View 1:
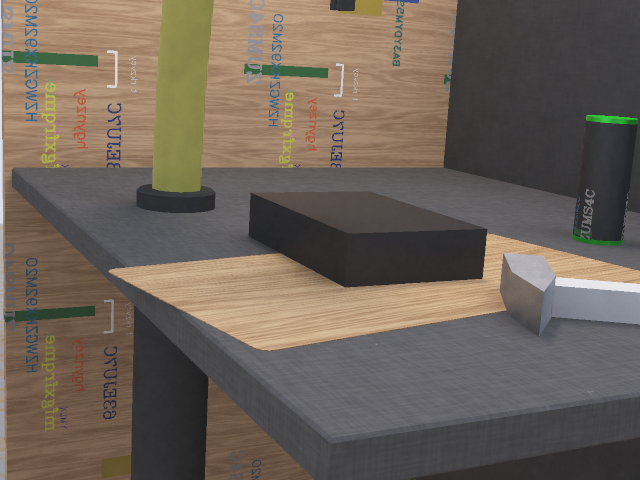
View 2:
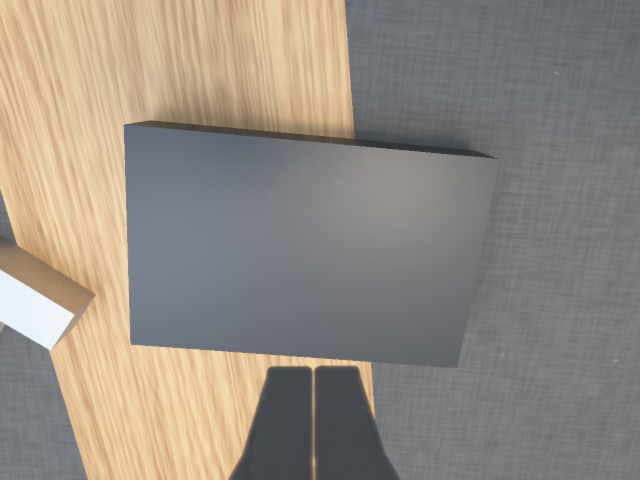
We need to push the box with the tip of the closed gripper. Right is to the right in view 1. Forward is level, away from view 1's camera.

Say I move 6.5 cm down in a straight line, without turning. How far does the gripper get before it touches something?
All the way
